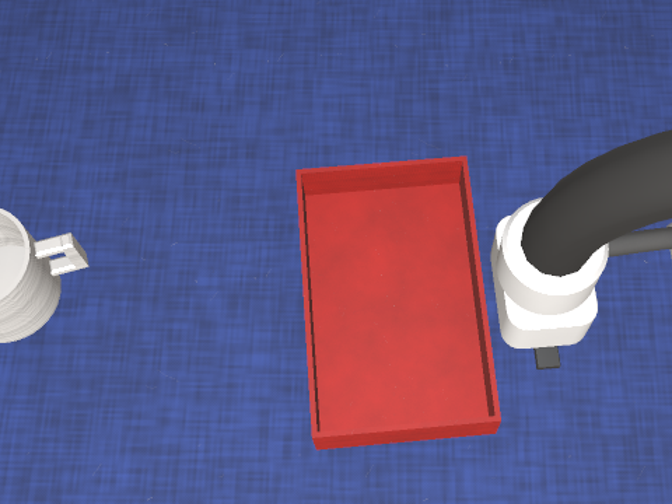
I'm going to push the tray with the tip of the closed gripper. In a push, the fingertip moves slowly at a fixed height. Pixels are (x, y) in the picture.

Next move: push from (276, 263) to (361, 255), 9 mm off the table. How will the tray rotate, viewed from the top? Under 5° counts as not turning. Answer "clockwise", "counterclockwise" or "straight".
clockwise
